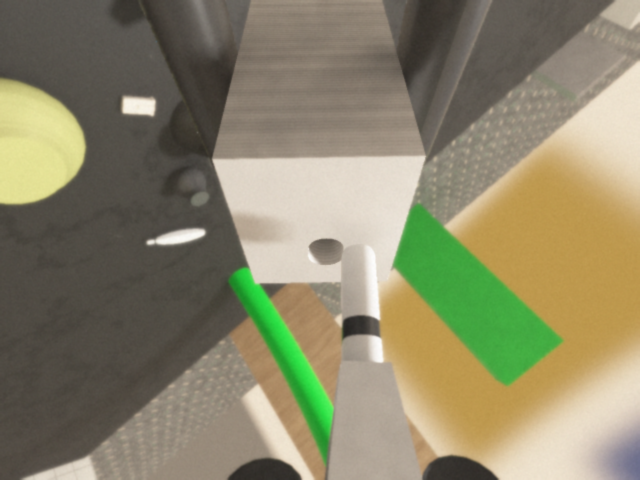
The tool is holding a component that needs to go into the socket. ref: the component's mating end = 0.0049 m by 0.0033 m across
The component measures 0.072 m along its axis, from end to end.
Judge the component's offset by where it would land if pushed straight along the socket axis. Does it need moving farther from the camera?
Yes.
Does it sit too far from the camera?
No.
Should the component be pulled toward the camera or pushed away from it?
pushed
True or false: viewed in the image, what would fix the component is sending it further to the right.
False
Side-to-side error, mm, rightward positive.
3.4 mm
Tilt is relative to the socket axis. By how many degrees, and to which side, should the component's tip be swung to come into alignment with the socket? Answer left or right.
2 degrees, left
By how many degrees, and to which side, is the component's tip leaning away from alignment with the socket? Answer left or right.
2 degrees, right
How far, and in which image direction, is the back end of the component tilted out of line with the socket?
2° to the left
